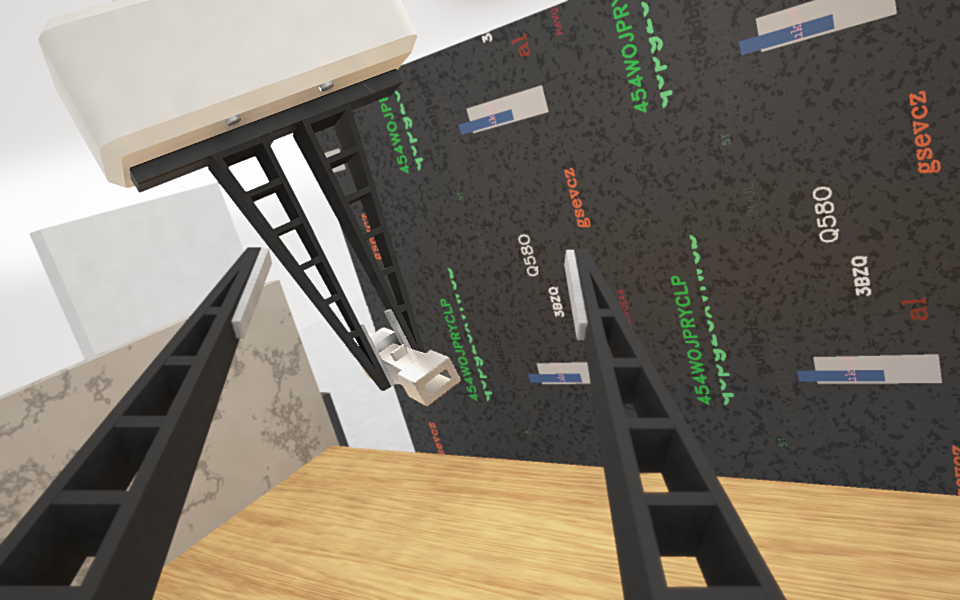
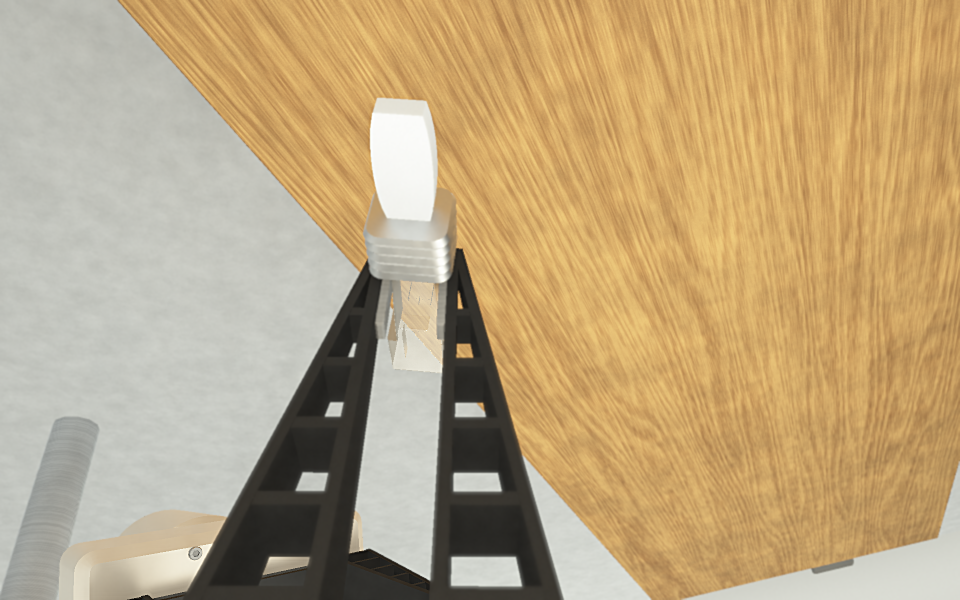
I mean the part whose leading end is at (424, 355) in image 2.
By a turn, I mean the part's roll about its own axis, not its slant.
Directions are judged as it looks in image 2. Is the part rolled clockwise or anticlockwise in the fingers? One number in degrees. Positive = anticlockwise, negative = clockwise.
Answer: -6
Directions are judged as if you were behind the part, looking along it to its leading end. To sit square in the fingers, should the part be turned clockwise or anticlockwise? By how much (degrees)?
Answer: 6° anticlockwise
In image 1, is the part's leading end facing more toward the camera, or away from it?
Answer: Toward
